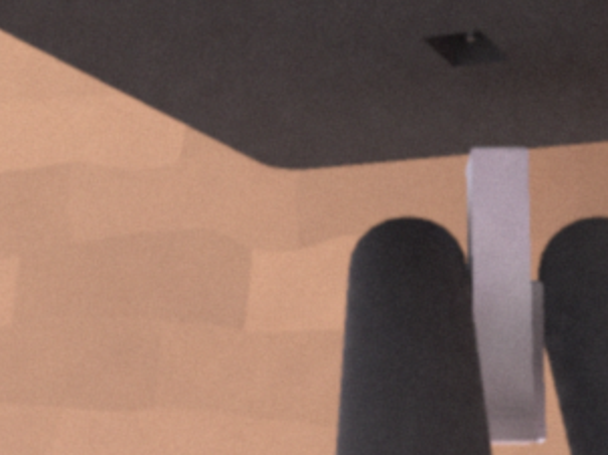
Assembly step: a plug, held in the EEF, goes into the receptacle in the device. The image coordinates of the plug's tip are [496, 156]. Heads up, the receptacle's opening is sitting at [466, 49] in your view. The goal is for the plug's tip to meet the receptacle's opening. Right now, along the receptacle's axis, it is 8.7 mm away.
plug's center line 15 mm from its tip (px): [498, 307]
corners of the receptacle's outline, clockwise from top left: [420, 37], [480, 30], [510, 60], [453, 67]
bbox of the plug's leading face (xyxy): [466, 146, 527, 165]
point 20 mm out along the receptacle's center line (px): [469, 253]
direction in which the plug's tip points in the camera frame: [0.01, -0.96, 0.28]
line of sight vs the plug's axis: 78°
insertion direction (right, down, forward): [0.01, -0.95, 0.32]
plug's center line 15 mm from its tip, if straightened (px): [499, 306]
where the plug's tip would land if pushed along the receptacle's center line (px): [494, 74]
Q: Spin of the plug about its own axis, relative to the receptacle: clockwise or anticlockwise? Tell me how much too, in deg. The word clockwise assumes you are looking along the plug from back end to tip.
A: 22° clockwise
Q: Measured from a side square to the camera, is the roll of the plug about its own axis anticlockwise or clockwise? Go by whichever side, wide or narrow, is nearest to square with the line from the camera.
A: clockwise
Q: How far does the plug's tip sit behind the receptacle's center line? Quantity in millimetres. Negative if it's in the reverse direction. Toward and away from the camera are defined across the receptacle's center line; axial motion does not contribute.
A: 8.0
